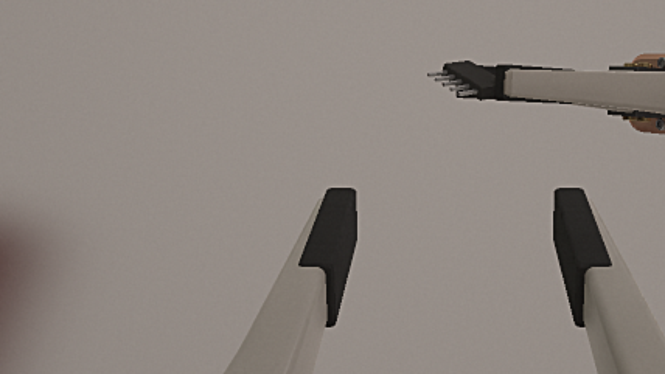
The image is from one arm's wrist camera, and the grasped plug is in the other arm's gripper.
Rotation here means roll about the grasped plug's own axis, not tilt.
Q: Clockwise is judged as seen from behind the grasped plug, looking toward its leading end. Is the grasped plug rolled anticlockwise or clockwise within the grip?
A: Anticlockwise
